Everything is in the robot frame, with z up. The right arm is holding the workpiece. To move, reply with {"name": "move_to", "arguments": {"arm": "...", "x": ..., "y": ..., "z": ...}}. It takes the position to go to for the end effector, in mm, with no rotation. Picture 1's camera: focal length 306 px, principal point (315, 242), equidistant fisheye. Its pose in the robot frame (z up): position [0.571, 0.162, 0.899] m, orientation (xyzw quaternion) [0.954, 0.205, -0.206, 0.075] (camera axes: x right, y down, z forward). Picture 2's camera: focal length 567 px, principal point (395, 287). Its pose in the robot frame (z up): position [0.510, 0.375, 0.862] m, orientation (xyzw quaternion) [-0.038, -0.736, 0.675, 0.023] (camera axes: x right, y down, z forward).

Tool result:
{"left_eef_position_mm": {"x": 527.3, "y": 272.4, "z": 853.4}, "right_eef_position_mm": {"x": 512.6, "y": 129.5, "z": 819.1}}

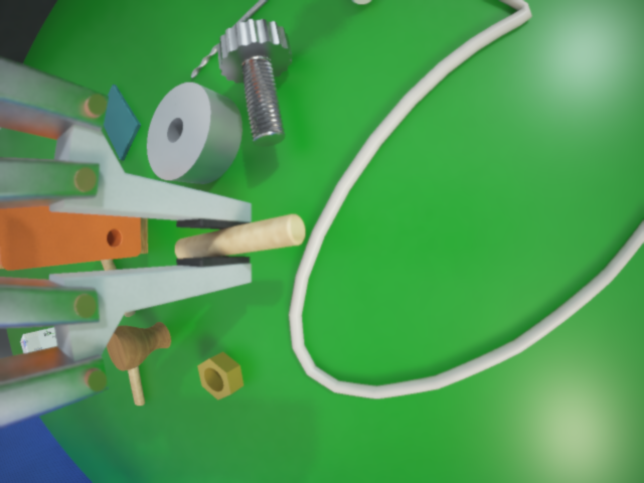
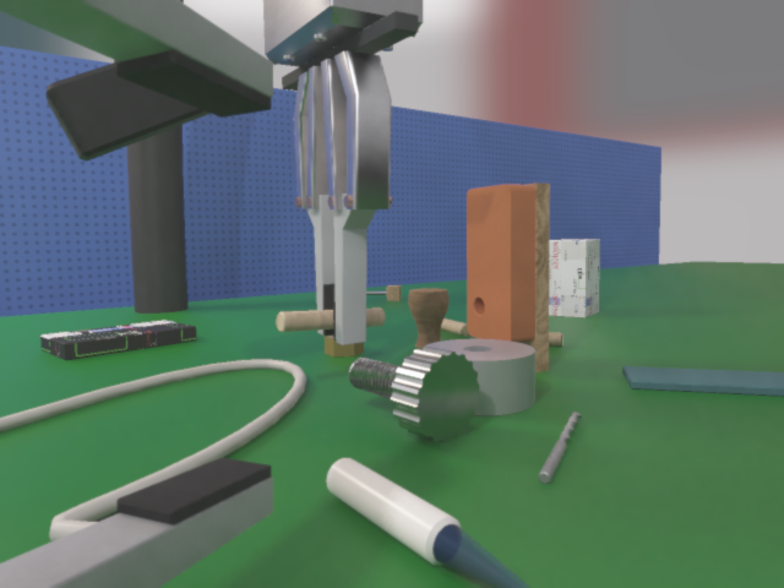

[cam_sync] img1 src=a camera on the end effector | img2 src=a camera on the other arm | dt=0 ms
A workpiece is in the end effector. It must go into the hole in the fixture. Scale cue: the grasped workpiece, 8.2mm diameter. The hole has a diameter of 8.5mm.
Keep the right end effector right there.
{"name": "move_to", "arguments": {"arm": "right", "x": 512.6, "y": 129.5, "z": 819.1}}
